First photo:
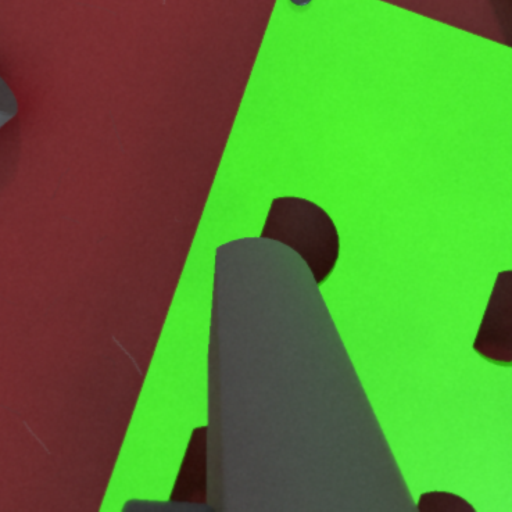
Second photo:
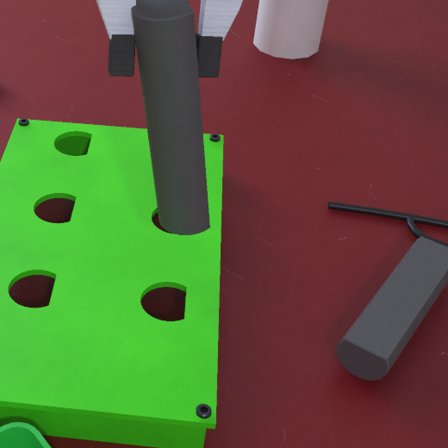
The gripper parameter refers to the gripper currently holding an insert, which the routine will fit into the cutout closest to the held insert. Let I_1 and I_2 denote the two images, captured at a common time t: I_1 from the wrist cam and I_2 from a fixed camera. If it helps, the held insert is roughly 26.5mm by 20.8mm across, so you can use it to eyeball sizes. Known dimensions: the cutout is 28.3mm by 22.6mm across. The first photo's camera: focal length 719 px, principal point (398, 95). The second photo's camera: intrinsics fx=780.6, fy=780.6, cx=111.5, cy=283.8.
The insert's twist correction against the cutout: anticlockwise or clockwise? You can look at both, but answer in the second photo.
The twist correction is clockwise.
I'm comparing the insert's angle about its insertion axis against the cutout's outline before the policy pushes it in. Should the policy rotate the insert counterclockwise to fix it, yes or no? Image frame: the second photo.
No.
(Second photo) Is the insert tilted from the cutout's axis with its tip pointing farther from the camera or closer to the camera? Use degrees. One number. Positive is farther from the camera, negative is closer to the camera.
1.5
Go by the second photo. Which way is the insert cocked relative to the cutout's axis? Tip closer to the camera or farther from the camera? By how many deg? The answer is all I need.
farther, 1.5 deg
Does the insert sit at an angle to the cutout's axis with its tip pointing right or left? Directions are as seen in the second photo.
right
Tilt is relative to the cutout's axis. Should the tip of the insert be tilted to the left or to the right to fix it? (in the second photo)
The tip should be tilted to the left.
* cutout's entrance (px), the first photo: (288, 247)
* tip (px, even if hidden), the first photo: (250, 301)
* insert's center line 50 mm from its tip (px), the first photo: (271, 431)
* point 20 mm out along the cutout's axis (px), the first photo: (283, 267)
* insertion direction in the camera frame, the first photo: [-0.10, -0.04, 0.99]
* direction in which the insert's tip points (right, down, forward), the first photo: [-0.25, -0.07, 0.96]
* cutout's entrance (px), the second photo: (168, 301)
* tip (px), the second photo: (188, 217)
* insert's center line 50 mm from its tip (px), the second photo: (178, 121)
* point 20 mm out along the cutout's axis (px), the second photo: (171, 271)
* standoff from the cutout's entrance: 55 mm
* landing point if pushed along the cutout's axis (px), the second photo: (178, 303)
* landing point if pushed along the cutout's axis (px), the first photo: (272, 237)
